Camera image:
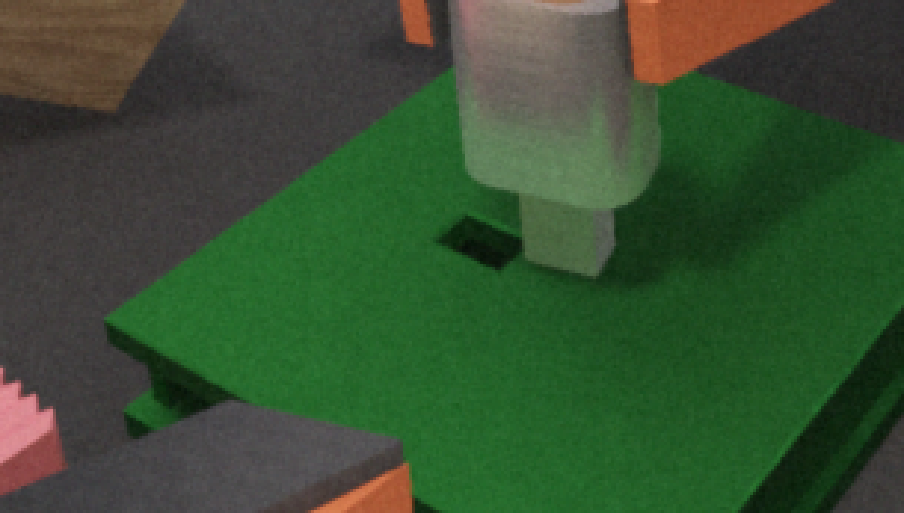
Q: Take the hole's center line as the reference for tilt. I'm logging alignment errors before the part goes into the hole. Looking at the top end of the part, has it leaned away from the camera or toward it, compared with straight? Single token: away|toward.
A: toward

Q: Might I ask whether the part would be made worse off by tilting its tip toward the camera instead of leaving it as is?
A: No

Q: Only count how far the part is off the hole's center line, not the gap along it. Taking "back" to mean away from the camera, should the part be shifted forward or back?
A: back

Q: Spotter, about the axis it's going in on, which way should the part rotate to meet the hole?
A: Clockwise

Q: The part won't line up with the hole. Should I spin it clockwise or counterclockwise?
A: Spin it 13° clockwise.

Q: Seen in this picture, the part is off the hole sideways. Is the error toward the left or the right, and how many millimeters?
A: Toward the right, 10.9 mm

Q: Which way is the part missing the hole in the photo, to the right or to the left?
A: It's missing it to the right.

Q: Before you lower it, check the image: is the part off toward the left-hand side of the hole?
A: No
